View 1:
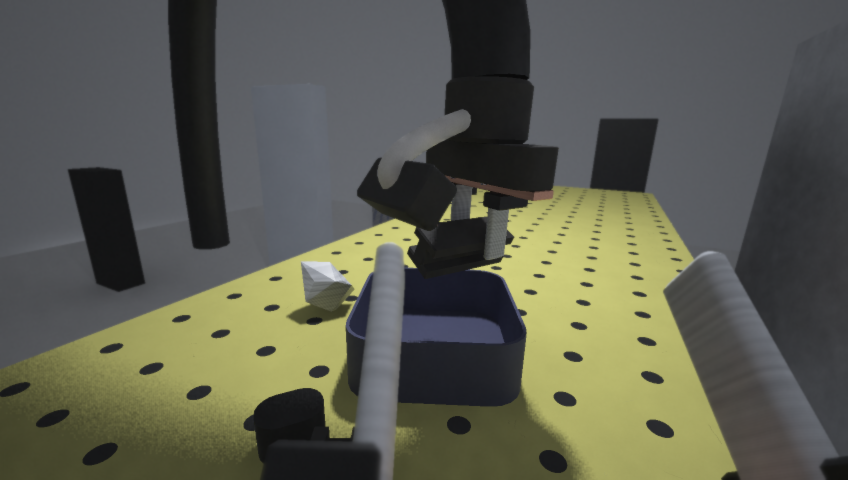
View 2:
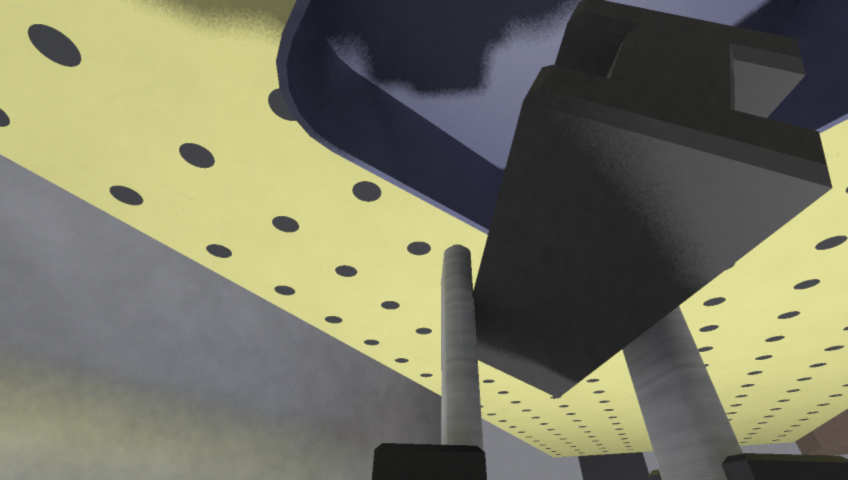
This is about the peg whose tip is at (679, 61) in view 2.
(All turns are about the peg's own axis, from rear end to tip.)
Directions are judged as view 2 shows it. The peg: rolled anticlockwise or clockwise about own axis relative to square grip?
clockwise
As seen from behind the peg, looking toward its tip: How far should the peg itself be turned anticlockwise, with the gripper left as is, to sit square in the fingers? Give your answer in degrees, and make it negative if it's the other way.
-25
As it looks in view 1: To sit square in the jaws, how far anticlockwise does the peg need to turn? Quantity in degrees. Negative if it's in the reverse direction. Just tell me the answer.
25
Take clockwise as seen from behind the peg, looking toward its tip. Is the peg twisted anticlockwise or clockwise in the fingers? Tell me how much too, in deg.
anticlockwise, 25 degrees
